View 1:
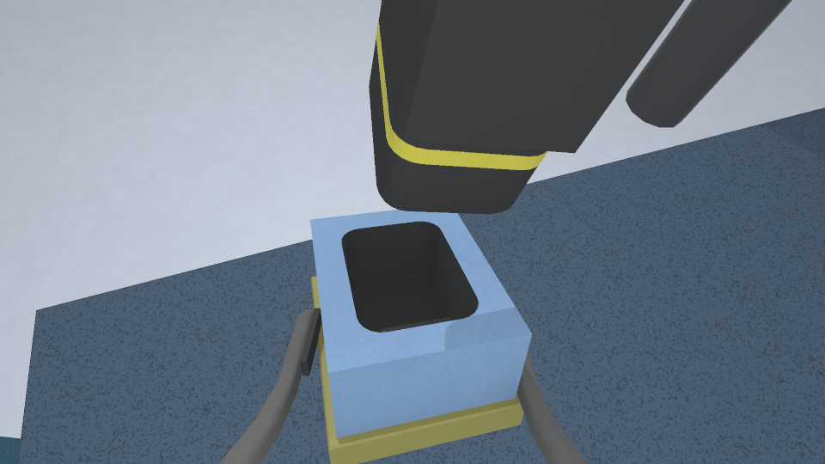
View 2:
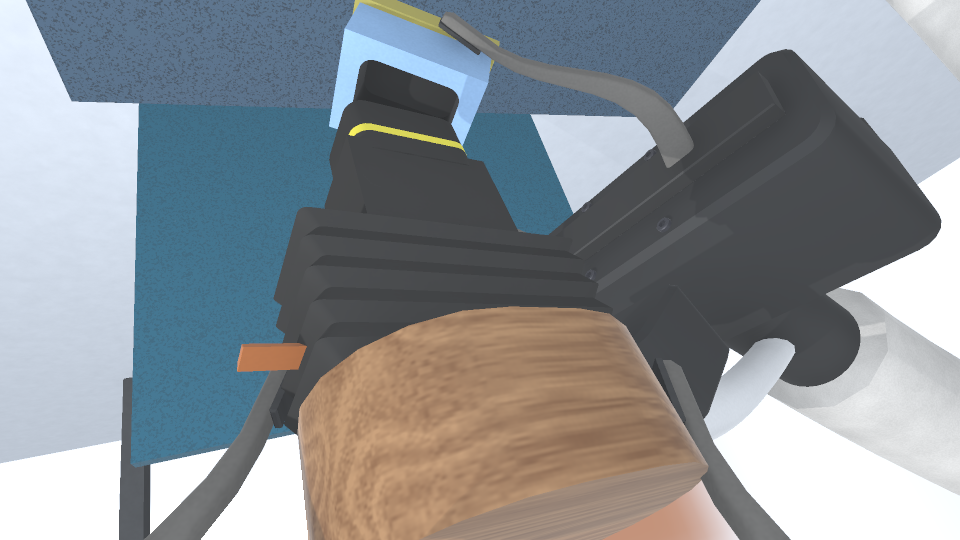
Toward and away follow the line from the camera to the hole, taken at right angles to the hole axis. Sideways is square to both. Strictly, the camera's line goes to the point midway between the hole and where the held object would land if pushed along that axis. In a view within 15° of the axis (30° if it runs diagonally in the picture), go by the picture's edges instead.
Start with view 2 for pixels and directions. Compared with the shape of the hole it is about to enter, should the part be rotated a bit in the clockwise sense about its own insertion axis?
No

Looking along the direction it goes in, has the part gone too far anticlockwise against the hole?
No

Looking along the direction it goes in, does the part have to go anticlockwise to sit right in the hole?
Yes

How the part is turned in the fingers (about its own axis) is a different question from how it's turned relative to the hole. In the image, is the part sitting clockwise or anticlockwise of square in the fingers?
clockwise

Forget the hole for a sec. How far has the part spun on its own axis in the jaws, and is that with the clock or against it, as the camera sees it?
25 degrees with the clock

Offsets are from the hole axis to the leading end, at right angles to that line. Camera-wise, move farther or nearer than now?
Farther

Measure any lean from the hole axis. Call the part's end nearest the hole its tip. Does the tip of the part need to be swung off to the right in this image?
Yes.
